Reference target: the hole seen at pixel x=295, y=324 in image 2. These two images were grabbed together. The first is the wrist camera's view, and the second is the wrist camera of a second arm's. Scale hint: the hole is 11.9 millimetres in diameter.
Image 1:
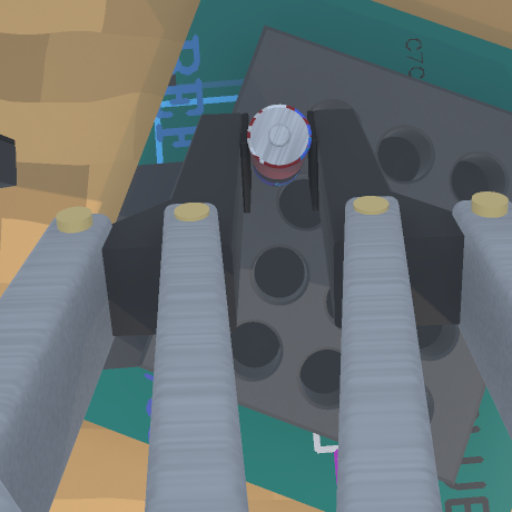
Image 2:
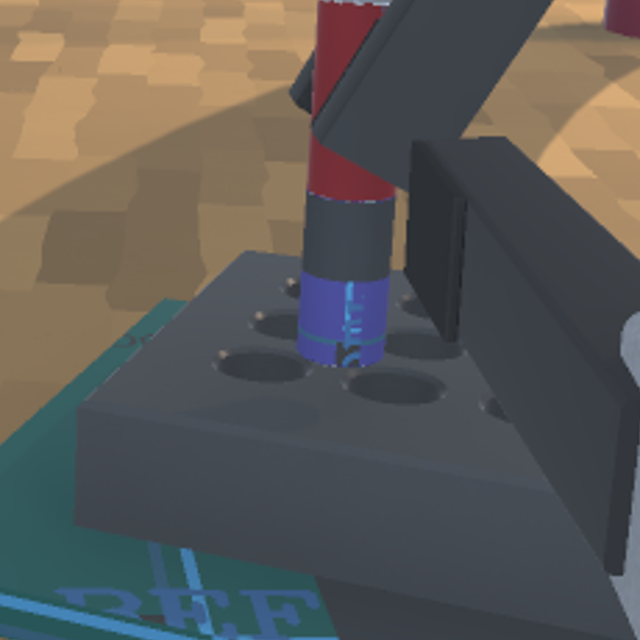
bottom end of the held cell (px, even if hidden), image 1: (277, 162)
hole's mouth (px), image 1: (405, 154)
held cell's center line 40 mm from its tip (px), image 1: (279, 139)
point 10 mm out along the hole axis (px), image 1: (412, 149)
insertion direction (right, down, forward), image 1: [0.01, 0.12, 0.99]
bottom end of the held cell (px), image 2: (339, 354)
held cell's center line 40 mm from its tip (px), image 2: (362, 29)
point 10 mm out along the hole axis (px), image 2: (299, 255)
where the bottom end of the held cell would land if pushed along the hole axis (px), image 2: (336, 401)
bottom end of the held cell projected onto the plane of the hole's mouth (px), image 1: (277, 164)
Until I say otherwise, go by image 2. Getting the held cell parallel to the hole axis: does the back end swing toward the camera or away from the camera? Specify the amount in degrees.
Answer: 0 deg
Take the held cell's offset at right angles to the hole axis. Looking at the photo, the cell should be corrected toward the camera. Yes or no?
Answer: No
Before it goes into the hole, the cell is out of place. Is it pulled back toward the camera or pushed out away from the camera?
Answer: Pulled back
